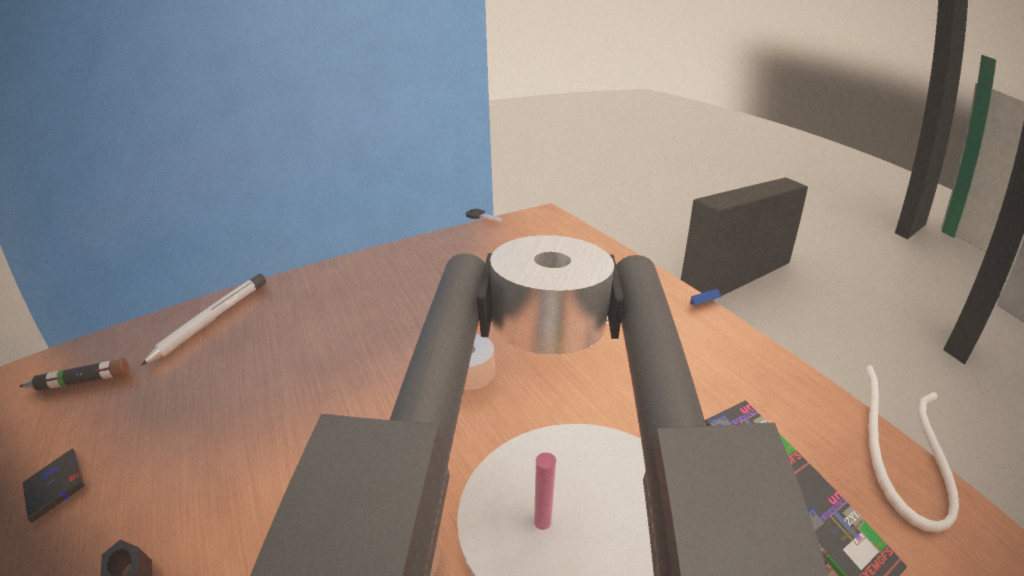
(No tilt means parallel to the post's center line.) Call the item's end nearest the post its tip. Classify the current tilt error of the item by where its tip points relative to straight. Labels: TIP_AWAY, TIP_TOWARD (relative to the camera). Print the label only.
TIP_TOWARD

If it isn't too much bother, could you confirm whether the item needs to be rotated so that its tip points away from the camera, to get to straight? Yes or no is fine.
Yes

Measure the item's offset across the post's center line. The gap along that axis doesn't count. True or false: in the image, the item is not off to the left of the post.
False

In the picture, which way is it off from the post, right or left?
left

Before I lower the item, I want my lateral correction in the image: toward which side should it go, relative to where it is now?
The right.
